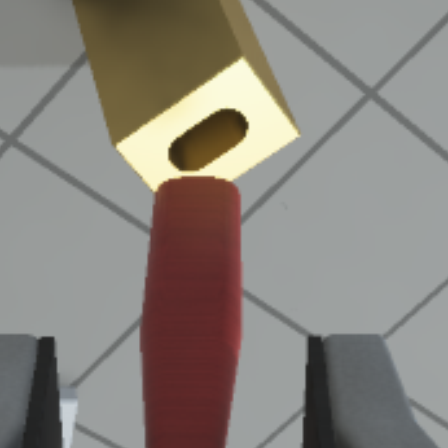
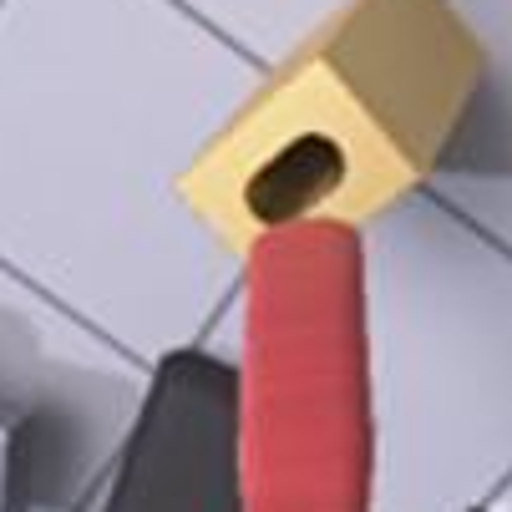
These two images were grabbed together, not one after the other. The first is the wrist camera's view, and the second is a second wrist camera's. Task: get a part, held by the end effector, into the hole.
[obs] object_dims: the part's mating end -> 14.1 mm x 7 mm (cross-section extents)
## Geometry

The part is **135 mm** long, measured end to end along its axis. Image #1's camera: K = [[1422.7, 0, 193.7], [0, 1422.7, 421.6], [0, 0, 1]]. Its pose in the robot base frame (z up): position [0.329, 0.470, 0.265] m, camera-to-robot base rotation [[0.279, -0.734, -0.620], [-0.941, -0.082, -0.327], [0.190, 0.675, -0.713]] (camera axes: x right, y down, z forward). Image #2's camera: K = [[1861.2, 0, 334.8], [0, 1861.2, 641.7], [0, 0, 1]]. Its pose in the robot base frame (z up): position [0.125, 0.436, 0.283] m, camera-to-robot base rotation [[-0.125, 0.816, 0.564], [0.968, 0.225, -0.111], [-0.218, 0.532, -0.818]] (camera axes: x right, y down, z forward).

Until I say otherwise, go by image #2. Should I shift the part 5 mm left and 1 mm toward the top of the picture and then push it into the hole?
Not yet. Swing the part's rear end 13.4° left and 7.2° toward the top of the picture, pivoting on its leading end. Twist it 33.5° counterclockwise, as seen from its rear end. Then make that move, and guide it straight in.
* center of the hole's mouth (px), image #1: (208, 140)
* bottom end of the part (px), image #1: (197, 187)
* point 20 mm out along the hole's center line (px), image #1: (232, 205)
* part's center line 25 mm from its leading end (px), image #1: (194, 258)
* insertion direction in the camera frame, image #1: [-0.19, -0.67, 0.71]
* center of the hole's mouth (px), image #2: (294, 181)
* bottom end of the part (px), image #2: (304, 234)
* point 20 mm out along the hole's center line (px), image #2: (255, 236)
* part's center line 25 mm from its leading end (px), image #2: (305, 341)
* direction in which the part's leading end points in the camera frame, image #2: [-0.02, -0.65, 0.76]
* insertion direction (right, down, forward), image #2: [0.22, -0.53, 0.82]
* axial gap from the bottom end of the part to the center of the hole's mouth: 16 mm
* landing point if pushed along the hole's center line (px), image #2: (333, 189)
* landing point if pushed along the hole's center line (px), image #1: (180, 135)
